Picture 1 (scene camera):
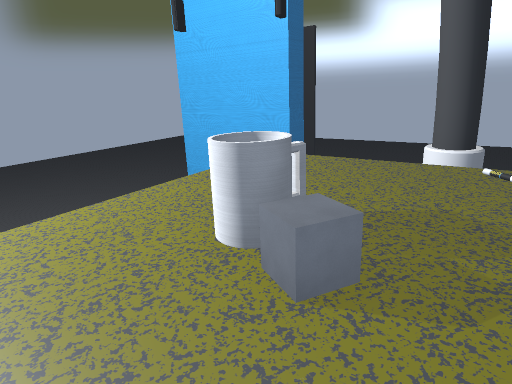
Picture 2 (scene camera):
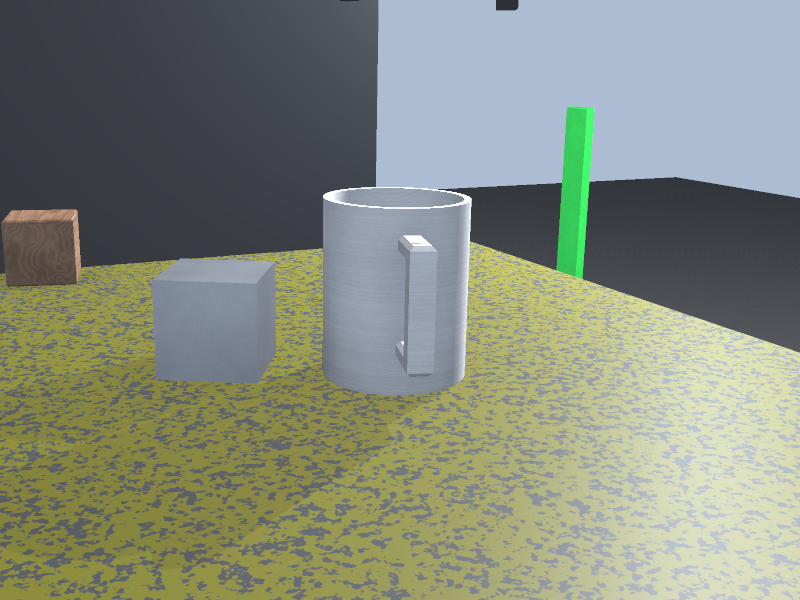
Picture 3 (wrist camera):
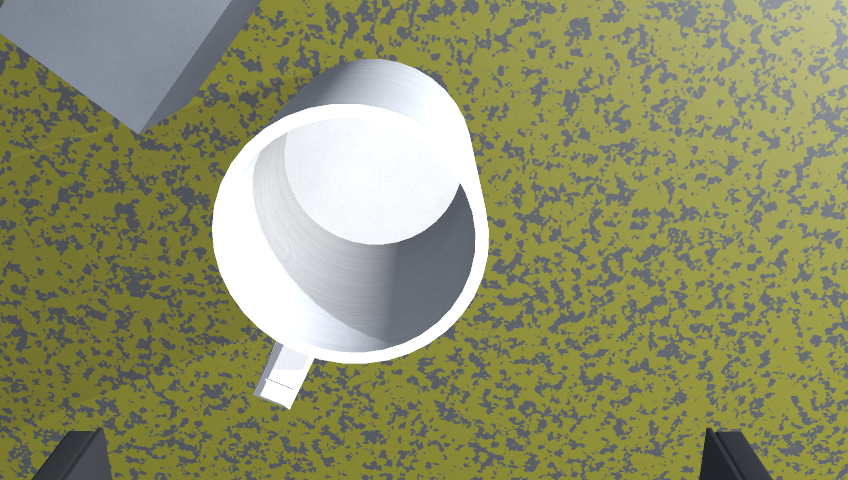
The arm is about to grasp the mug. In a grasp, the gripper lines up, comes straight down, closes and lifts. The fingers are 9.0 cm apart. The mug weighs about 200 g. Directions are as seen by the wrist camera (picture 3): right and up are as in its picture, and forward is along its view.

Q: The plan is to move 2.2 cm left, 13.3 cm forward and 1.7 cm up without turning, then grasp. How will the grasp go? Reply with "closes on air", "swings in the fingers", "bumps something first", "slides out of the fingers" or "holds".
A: holds

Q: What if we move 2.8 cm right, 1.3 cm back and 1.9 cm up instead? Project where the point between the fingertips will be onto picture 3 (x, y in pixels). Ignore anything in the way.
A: [612, 344]

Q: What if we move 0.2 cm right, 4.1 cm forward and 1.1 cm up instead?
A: [417, 348]
